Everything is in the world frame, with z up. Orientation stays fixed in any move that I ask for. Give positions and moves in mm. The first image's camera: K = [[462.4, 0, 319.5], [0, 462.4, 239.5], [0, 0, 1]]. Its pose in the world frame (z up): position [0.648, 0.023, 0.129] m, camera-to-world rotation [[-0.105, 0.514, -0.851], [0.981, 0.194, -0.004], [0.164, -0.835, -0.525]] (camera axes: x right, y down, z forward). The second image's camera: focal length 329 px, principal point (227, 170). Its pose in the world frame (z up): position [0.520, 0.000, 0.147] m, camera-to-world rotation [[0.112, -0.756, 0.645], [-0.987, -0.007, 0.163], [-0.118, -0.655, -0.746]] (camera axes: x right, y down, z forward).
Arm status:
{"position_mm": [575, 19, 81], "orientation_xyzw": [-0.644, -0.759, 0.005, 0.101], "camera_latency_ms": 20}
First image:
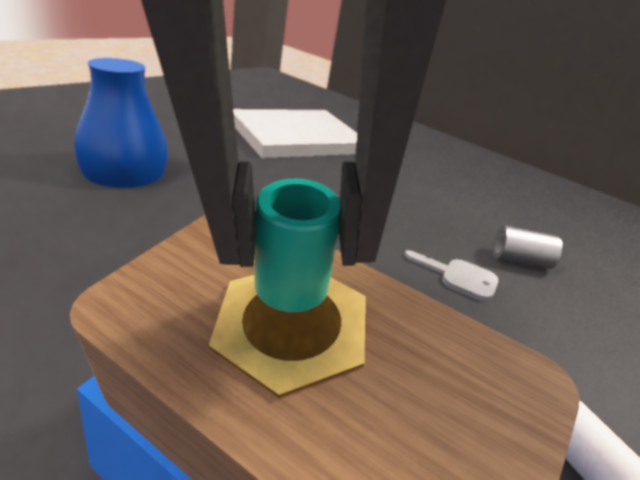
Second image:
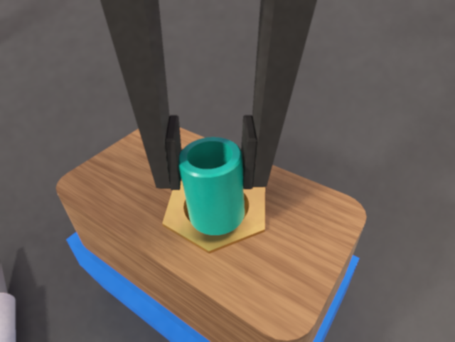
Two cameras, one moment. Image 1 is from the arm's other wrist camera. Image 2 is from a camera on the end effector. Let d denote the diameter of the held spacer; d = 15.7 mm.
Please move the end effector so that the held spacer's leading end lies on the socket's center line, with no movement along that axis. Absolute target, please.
[582, 20, 80]
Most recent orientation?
[-0.644, -0.759, 0.005, 0.101]
